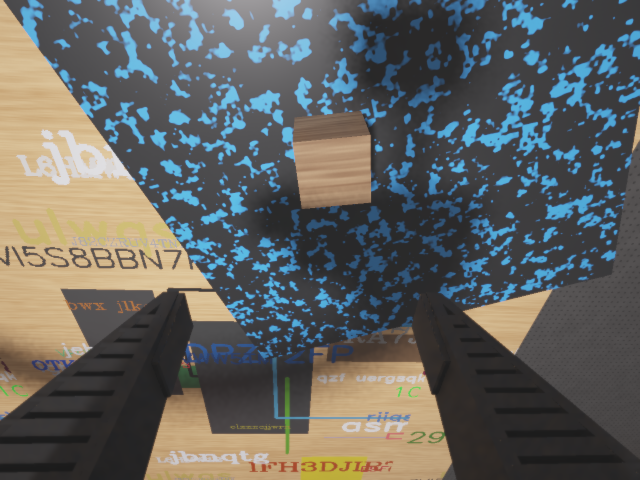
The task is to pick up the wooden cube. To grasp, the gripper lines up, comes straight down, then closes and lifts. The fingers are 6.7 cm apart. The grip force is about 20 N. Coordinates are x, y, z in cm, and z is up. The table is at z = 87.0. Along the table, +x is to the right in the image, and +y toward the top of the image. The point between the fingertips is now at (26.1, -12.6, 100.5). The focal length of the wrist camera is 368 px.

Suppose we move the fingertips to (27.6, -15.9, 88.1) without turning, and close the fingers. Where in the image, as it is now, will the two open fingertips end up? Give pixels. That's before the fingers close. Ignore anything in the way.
(277, 197) and (384, 198)

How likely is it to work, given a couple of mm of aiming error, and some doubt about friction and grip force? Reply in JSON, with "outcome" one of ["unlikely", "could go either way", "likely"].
{"outcome": "unlikely"}

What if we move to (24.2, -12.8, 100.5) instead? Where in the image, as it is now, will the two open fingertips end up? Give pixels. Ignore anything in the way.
(127, 315) and (352, 315)

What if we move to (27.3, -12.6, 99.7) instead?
(236, 289) and (448, 290)
